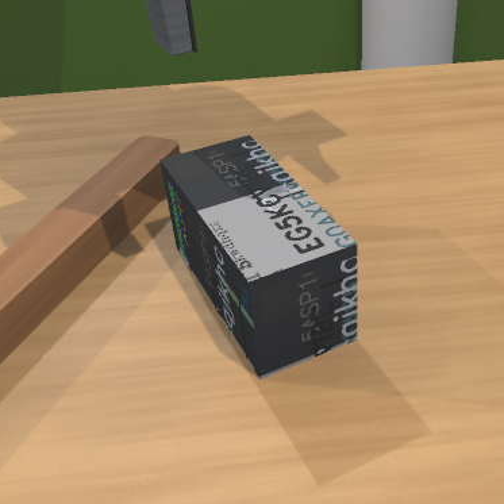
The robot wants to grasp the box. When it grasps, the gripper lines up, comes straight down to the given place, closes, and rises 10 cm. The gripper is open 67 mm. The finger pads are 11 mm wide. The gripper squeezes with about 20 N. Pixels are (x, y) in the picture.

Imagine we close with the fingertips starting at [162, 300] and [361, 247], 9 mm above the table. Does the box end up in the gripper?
Yes
